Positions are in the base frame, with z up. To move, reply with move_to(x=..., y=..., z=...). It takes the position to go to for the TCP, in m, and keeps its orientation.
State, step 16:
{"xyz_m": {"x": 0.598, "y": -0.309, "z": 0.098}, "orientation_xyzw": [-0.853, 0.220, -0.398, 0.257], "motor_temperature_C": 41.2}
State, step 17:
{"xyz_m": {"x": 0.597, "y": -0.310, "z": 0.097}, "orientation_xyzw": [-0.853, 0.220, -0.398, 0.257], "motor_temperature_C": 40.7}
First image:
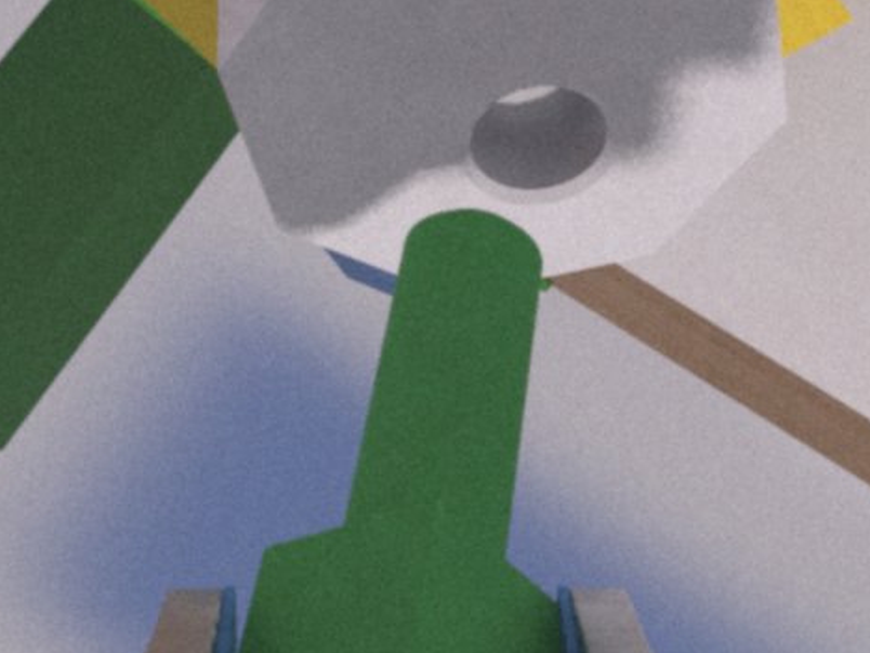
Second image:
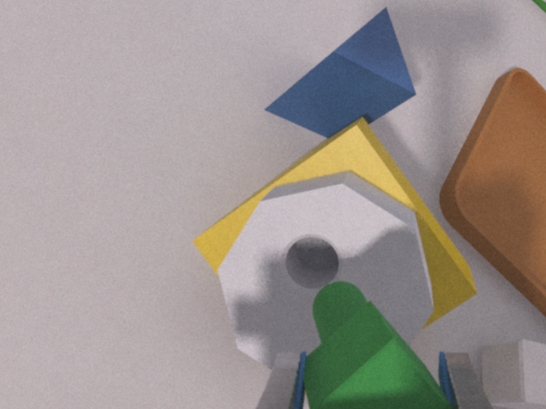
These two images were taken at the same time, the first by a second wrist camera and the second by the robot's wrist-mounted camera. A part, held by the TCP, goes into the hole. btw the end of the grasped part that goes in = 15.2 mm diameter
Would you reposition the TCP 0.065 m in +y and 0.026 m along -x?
move_to(x=0.571, y=-0.245, z=0.097)
